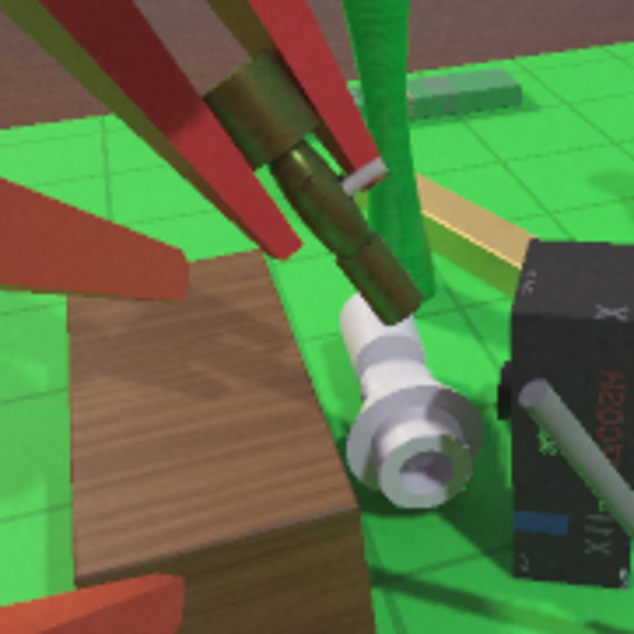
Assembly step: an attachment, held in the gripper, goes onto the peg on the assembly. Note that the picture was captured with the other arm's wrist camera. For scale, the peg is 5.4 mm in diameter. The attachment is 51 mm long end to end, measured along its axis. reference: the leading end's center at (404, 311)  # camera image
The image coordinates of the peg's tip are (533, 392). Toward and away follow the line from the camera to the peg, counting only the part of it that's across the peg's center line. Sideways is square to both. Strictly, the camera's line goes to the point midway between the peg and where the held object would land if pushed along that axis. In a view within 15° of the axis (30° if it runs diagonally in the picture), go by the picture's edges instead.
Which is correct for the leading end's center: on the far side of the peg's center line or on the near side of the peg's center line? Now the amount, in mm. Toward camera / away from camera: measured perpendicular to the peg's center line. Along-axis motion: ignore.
35.9 mm to the far side
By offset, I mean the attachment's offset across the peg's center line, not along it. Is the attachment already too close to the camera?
No
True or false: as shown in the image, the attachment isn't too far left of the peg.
False
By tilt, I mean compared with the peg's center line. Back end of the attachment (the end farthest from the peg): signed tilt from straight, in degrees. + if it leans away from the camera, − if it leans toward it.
10°
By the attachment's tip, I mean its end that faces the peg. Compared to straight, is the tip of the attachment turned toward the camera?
Yes
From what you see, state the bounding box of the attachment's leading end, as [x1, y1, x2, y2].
[383, 295, 425, 327]
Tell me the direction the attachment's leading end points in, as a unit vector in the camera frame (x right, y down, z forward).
[0.54, 0.74, 0.40]
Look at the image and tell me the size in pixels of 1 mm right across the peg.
6.3
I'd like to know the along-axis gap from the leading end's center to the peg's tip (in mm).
7.0
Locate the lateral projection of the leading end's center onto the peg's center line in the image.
(510, 364)
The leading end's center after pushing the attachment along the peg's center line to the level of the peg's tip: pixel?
(425, 336)
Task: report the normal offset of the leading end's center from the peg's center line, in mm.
36.8
